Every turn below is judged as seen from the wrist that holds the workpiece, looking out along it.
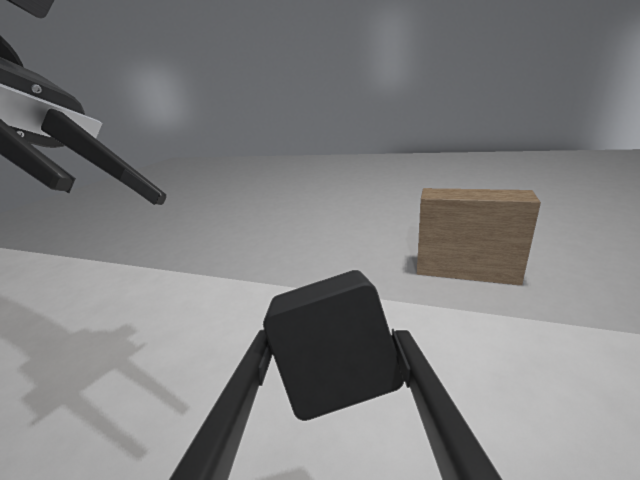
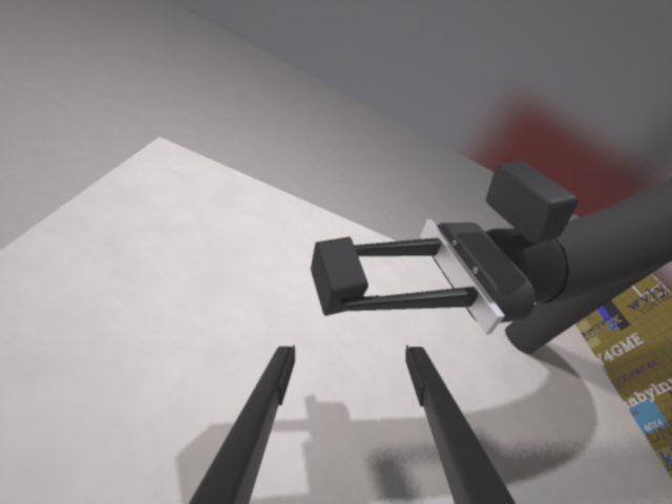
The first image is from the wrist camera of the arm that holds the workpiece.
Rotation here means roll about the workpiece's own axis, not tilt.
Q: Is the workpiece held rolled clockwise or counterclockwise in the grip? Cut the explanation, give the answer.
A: counterclockwise

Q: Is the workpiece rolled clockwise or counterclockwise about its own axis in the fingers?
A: counterclockwise
